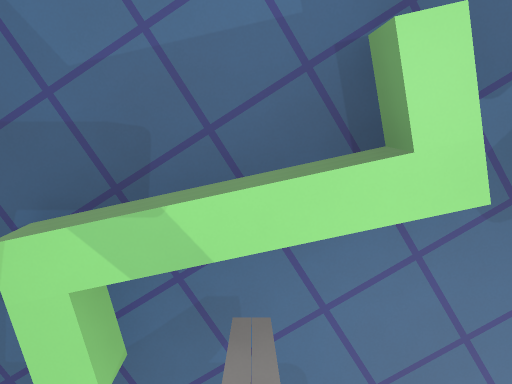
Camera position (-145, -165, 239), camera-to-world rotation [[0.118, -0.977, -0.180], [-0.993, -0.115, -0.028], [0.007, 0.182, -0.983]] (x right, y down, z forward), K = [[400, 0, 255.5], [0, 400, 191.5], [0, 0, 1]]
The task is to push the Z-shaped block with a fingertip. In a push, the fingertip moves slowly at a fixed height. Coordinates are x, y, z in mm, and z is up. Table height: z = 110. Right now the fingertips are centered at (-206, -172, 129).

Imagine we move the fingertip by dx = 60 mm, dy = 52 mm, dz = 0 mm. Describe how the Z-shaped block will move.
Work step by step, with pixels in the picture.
The push goes from (251, 328) to (85, 105).
In the picture, it goes mostly up.
The center of mass is at (237, 214). Projected to the push's height, it's at (236, 220).
The push's line passes left of the center of mass.
Pushing up, left of the center of mass, turns it clockwise.
Answer: It slides, and turns clockwise by about 35° (seen from above).

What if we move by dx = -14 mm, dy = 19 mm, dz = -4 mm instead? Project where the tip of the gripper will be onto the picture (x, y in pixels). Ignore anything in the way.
(186, 357)

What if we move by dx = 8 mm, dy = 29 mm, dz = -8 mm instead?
(162, 280)

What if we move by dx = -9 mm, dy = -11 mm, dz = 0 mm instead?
(284, 358)

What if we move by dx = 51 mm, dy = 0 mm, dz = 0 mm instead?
(273, 158)
